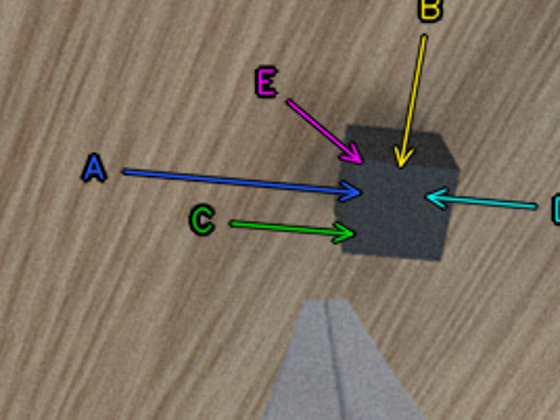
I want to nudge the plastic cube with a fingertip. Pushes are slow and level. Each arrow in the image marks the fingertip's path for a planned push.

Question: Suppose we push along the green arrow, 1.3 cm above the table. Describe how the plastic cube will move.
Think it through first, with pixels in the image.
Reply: The push goes from (231, 223) to (351, 233).
In the image, it goes mostly right.
The center of mass is at (392, 191). Projected to the push's height, it's at (394, 195).
The push's line passes below the center of mass.
Pushing right, below the center of mass, turns it counterclockwise.
Answer: It slides, and turns counterclockwise by about 20° (seen from above).
